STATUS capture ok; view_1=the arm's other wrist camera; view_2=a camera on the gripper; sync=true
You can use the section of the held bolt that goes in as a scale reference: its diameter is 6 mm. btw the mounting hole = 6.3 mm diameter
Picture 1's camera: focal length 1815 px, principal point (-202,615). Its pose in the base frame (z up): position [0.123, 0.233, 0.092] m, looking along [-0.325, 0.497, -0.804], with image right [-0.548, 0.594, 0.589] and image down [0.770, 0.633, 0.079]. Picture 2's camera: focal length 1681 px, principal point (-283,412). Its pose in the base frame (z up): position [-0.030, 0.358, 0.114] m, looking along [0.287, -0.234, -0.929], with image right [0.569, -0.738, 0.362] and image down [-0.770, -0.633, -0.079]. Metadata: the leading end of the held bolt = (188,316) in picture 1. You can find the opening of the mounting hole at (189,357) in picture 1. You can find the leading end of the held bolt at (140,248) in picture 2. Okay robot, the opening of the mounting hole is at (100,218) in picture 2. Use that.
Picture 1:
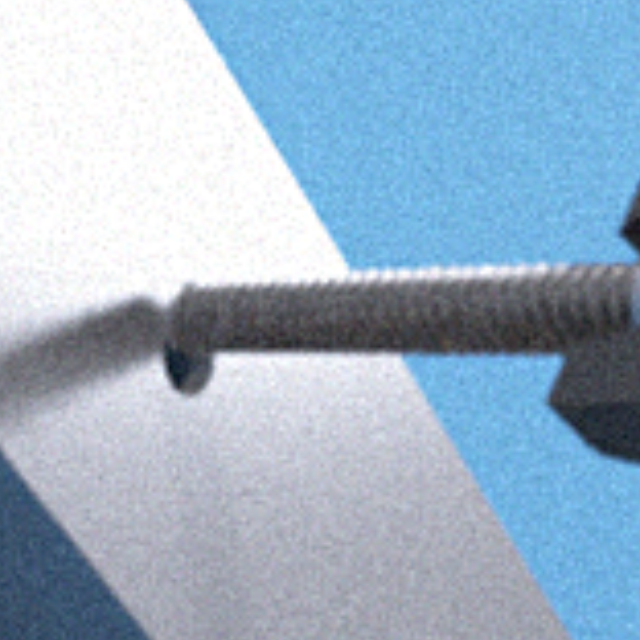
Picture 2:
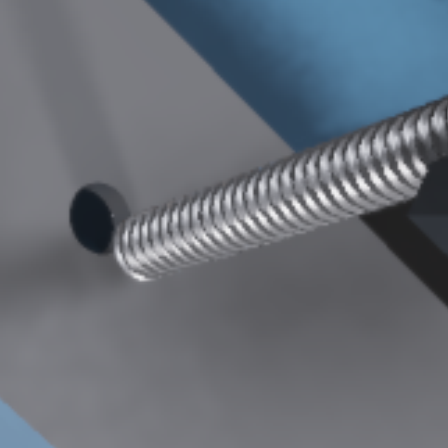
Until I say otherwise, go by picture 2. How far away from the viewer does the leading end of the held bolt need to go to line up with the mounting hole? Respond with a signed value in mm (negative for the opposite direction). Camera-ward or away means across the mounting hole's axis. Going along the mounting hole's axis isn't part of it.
-2

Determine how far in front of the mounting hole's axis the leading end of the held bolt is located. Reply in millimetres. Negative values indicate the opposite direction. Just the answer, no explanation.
-2

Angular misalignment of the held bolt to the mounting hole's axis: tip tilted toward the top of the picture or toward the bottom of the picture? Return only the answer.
Down

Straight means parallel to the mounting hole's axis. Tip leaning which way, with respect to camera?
Toward the camera.

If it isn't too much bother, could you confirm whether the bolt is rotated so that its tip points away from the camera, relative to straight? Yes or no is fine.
No
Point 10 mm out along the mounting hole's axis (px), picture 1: (291,352)
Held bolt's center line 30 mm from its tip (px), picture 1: (535,311)
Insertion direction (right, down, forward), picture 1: [-0.59, -0.08, 0.80]
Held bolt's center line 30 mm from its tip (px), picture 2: (404,156)
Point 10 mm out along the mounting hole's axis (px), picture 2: (171,195)
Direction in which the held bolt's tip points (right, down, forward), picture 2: [-0.38, 0.12, 0.92]
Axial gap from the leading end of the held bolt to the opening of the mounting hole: 2 mm
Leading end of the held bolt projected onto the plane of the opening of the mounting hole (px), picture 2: (126,252)
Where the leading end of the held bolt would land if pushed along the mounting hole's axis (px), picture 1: (170,318)

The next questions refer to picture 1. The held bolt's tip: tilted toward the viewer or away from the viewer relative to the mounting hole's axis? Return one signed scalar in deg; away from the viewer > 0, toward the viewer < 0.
+1.7
